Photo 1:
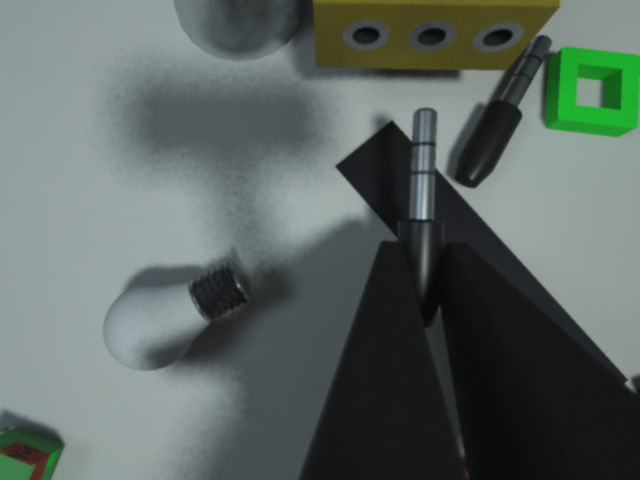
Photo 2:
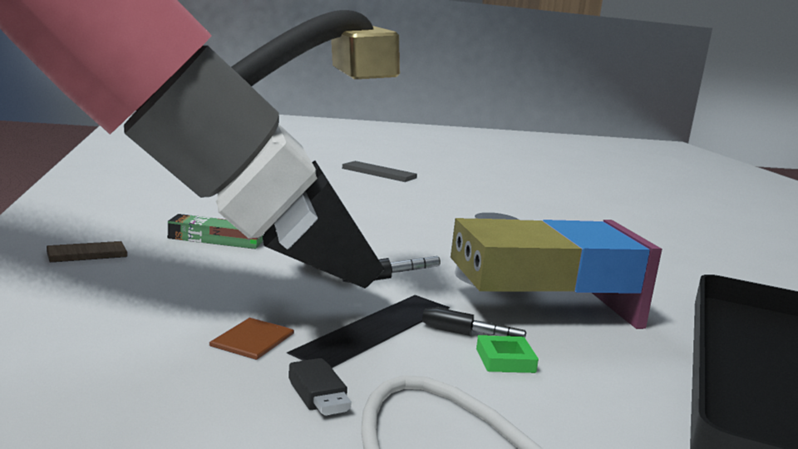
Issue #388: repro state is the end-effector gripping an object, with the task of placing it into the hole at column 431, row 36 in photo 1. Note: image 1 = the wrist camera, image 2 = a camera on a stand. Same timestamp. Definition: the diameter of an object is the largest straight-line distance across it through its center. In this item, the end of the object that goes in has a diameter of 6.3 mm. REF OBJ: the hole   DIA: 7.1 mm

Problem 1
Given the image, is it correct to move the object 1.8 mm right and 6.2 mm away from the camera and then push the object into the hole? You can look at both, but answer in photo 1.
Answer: No. That move goes the wrong way. Swing the object's back end 3 degrees right and 9 degrees towards the camera, pivoting on its tip. Move the object 1.8 mm right and 6.2 mm towards the camera. Then guide it straight in.
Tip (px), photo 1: (425, 110)
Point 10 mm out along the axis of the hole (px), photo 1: (432, 73)
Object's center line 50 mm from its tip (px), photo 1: (418, 296)
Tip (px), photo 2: (439, 260)
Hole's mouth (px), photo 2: (468, 251)
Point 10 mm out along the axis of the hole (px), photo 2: (451, 250)
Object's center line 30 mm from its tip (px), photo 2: (389, 268)
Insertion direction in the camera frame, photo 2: [0.97, 0.03, 0.25]
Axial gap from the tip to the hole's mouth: 16.7 mm
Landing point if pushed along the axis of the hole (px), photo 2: (466, 261)
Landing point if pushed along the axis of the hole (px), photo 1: (424, 51)
